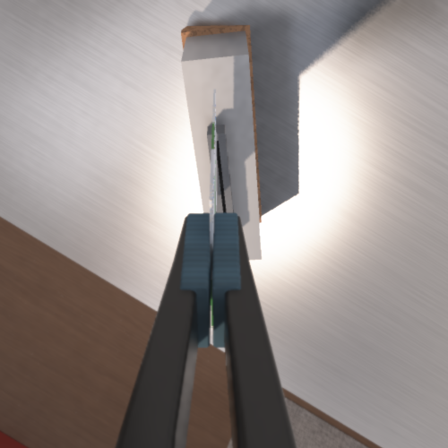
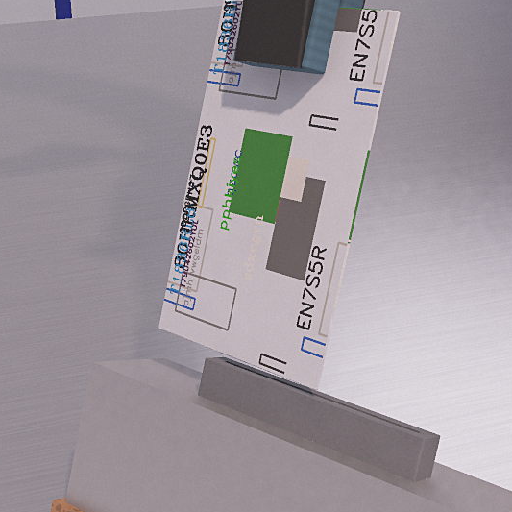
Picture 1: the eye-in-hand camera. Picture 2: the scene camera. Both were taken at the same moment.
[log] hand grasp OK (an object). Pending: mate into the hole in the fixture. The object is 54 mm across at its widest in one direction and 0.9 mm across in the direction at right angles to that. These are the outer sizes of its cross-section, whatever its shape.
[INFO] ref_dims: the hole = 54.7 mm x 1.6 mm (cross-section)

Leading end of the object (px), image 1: (215, 148)
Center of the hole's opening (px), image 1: (222, 193)
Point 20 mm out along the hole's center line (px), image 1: (222, 217)
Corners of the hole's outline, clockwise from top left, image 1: (214, 142), (218, 142), (229, 238), (226, 238)
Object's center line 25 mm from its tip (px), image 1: (214, 176)
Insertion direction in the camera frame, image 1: [0.01, -0.60, 0.80]
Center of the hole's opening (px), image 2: (315, 394)
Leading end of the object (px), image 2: (232, 357)
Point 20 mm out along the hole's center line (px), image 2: (333, 310)
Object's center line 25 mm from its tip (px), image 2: (253, 257)
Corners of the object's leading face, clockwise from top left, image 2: (162, 329), (164, 329), (313, 388), (310, 388)
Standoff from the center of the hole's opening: 1.9 mm
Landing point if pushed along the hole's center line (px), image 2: (231, 364)
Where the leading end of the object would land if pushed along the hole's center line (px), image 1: (215, 146)
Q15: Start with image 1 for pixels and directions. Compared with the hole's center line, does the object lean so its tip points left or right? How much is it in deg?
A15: 0 deg
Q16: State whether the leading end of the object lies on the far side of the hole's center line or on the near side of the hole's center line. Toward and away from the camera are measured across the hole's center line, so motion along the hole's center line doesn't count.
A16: Near side
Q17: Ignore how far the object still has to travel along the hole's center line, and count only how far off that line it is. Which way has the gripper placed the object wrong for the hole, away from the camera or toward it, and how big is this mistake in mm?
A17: Toward the camera, 24.3 mm.
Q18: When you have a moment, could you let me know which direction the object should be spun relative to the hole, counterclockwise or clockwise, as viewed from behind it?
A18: Counterclockwise
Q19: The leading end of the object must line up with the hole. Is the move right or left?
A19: Right
